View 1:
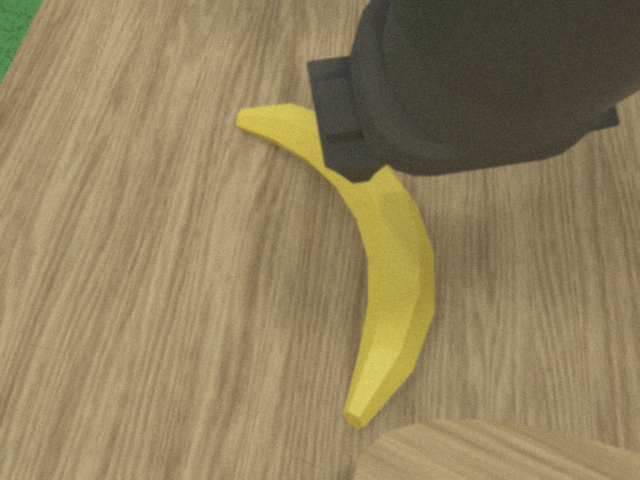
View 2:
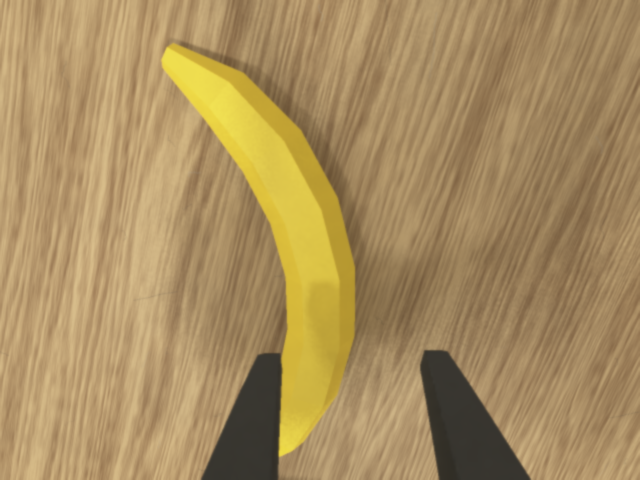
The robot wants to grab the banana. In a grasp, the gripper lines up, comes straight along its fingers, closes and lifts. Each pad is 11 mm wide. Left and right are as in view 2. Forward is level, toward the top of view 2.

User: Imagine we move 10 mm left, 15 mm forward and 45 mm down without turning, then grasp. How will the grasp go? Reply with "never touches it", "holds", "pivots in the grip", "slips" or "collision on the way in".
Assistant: holds
